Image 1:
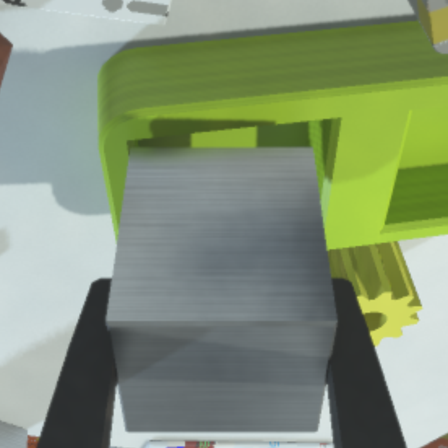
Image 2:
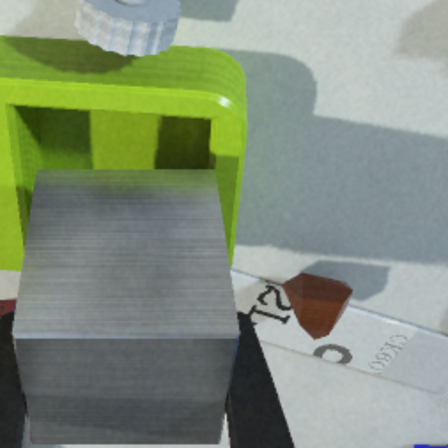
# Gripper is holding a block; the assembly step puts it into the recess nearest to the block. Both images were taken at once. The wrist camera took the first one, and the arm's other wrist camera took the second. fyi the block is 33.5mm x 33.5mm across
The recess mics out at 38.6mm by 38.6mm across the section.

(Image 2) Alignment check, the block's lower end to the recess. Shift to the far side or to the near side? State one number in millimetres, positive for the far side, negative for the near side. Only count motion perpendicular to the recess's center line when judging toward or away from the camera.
-3.7
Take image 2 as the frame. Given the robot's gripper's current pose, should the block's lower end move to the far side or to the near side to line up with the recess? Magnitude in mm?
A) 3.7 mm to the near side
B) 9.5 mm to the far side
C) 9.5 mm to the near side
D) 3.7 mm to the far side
A
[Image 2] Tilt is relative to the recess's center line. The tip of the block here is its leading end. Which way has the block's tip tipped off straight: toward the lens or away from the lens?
Toward the lens, by 3°.
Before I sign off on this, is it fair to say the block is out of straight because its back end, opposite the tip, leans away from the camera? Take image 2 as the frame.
Yes
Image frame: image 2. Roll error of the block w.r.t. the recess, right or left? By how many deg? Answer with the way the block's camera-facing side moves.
right, 1°
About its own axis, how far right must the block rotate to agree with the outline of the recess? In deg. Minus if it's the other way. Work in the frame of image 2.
-1
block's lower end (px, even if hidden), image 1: x=221, y=206
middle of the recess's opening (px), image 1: x=235, y=196
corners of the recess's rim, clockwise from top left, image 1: x=134, y=144, x=334, y=122, x=317, y=238, x=149, y=259
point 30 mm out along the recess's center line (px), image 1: x=260, y=331
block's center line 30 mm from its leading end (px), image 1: x=221, y=345
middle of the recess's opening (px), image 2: x=112, y=192
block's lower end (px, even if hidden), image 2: x=125, y=227
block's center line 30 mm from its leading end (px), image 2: x=125, y=360
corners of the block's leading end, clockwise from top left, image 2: x=39, y=169, x=211, y=169, x=200, y=277, x=51, y=277
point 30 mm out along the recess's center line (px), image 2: x=85, y=306
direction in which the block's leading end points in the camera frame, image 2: [0.00, -0.62, 0.78]
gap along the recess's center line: 5.3 mm
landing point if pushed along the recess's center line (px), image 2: x=129, y=209
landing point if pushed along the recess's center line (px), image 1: x=218, y=184
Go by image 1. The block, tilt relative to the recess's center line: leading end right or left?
right
